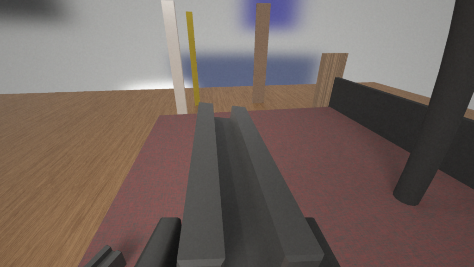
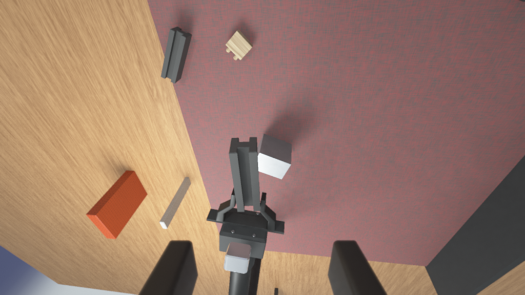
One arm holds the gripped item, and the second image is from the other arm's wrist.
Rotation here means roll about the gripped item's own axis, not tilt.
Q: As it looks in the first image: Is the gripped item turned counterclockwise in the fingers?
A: No

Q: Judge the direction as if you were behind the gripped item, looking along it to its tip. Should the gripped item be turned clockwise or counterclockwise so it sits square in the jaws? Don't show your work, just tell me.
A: Counterclockwise

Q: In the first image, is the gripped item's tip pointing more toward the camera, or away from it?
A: Away
